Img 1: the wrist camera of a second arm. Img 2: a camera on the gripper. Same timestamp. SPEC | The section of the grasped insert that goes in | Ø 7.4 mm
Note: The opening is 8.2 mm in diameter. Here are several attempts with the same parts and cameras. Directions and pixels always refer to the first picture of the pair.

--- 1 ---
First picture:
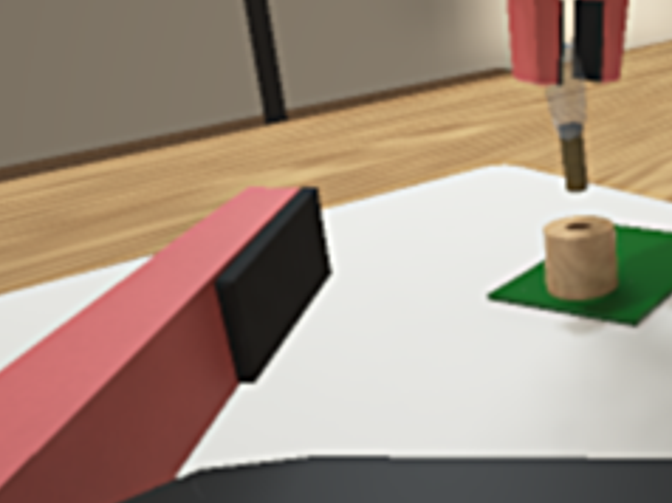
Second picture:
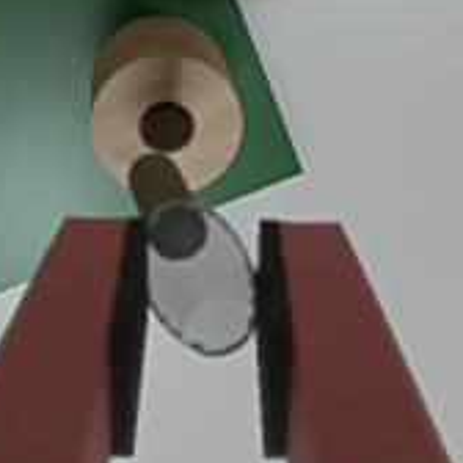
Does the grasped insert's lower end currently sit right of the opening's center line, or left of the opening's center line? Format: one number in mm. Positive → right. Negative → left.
+0.4

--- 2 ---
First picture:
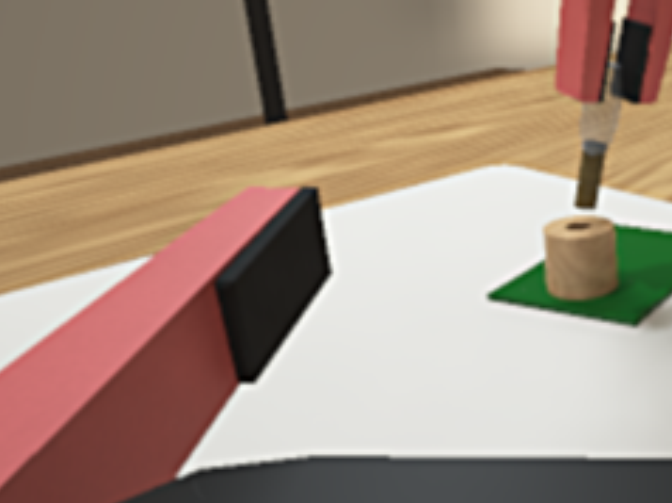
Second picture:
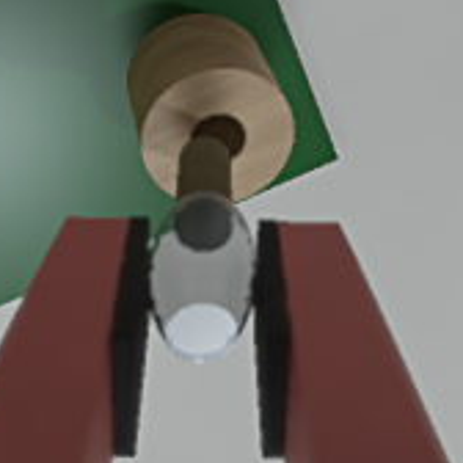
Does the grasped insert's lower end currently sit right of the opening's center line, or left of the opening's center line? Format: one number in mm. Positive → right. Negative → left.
+2.4

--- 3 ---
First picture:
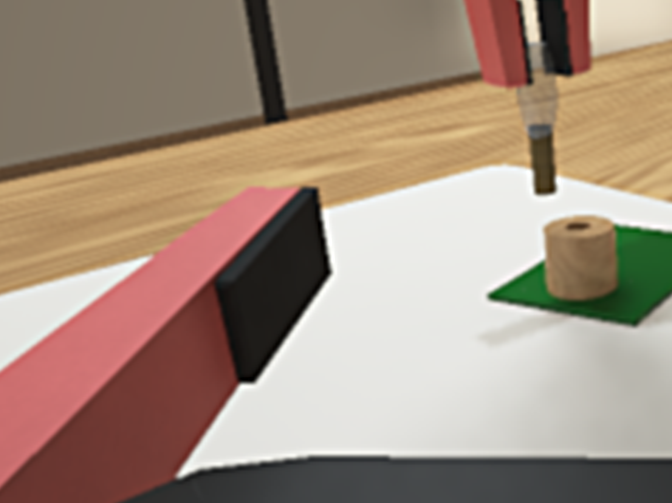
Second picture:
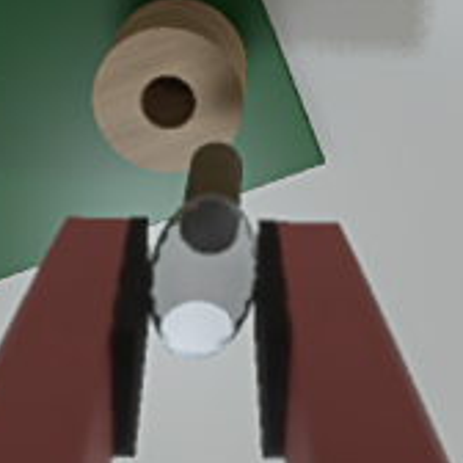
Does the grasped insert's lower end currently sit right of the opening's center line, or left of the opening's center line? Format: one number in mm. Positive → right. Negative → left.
-9.4
